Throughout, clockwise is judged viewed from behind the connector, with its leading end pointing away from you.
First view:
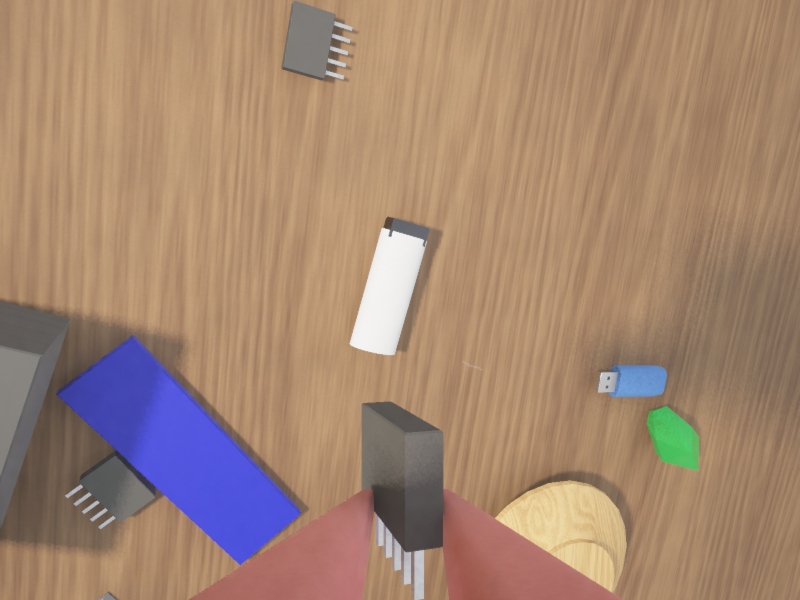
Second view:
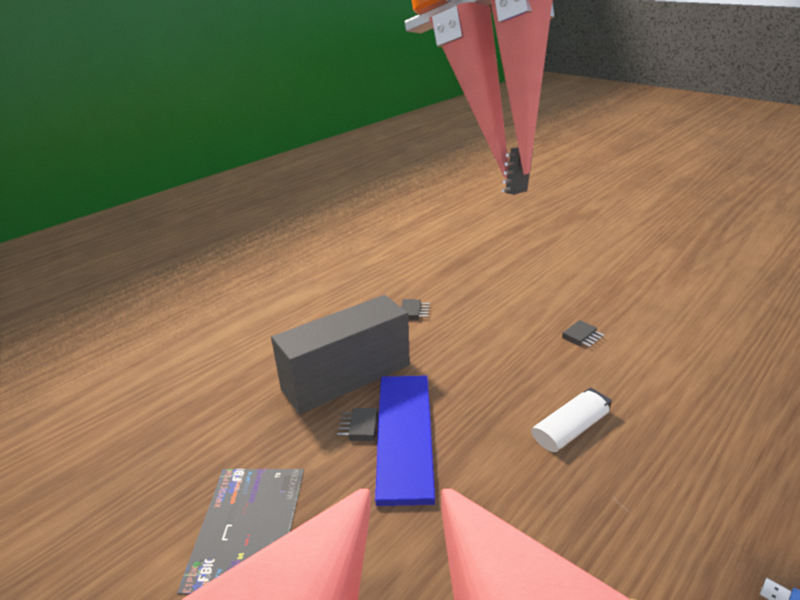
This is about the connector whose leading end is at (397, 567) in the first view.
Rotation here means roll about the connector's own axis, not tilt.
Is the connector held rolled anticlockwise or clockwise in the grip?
anticlockwise
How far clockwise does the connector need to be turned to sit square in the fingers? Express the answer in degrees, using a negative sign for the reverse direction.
18
